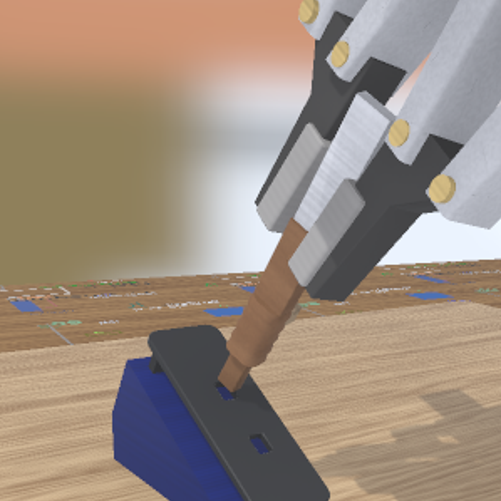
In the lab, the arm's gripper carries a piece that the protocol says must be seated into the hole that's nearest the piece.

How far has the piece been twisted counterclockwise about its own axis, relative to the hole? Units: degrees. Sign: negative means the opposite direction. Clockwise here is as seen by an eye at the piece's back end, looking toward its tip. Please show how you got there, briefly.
Across its tip, its midline runs from (221, 375) to (236, 390)
Matched to the hole, that would run from (224, 375) to (234, 391)
So it's rolled about 18° counterclockwise
=> +18

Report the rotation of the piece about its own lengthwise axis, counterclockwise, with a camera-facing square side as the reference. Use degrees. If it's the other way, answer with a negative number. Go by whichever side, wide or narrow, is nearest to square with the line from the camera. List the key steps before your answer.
Across its tip, its midline runs from (221, 375) to (236, 390)
Square to the camera, that would run from (219, 378) to (238, 388)
So it's rolled about 23° clockwise
=> -23

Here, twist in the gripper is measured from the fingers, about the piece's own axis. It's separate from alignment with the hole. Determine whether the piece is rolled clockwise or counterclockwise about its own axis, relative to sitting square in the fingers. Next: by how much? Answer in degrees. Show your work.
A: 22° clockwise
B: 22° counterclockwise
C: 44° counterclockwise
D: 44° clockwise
Across its tip, its midline runs from (221, 375) to (236, 390)
Square in the fingers, that would run from (224, 375) to (233, 391)
So it's rolled about 22° counterclockwise
=> B

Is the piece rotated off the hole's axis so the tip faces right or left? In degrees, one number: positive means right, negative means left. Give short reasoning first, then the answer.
Tip at (229, 383)
50 mm back along its center line: (308, 235)
If it were straight, that would be at (296, 226)
The difference has a component of 14.3 px right
At about 4.47 px/mm, that's 14.3 / 4.47 = 3.2 mm
Its back end leans asin(3.2 / 50) = 4° that way, so its tip points left
=> -4

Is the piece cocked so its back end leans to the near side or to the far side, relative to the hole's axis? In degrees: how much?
1° to the near side
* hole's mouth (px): (226, 390)
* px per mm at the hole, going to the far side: 2.4
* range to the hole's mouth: 20.6 cm
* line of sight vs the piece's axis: 48°
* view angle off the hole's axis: 49°
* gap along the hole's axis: 2.6 mm
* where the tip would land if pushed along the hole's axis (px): (226, 390)
